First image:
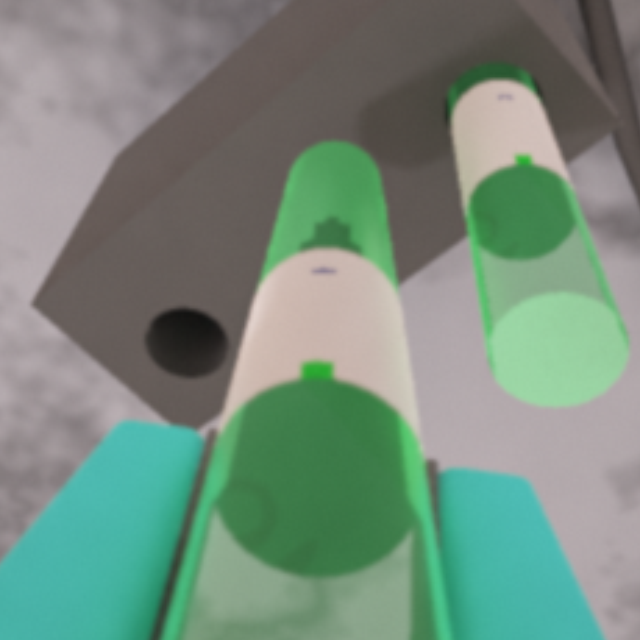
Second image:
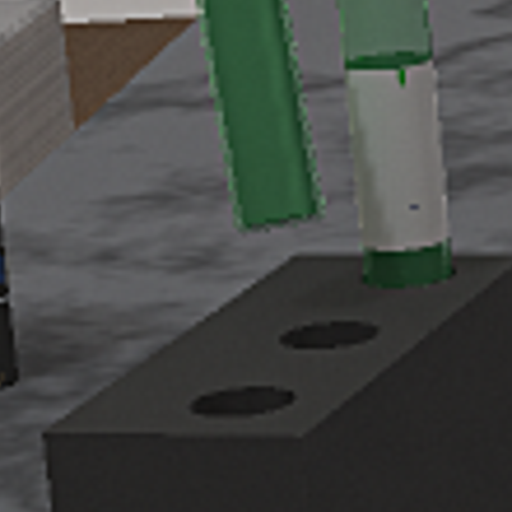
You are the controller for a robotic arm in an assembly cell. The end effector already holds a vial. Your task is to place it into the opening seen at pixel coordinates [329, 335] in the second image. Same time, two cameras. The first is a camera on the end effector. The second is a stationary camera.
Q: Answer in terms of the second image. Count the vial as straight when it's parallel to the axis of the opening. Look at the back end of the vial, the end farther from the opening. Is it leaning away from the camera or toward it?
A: Away
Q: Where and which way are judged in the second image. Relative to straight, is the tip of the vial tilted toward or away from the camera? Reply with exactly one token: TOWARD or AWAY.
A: TOWARD
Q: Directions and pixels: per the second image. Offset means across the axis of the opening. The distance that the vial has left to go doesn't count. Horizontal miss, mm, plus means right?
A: -5 mm
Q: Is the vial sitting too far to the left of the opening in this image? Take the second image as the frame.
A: Yes
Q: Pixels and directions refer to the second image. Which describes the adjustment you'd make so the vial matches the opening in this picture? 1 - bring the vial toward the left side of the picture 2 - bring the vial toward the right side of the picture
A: 2
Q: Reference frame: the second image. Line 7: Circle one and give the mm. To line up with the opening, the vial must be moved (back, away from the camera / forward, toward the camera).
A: Forward, toward the camera, 14 mm
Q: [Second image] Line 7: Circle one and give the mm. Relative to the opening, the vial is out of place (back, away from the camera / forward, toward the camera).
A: Back, away from the camera, 14 mm
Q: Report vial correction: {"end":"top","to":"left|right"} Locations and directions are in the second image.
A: {"end":"top","to":"right"}
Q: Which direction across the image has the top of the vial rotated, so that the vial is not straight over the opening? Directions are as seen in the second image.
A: Left
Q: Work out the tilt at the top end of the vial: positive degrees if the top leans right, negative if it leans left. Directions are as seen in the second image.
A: -4°
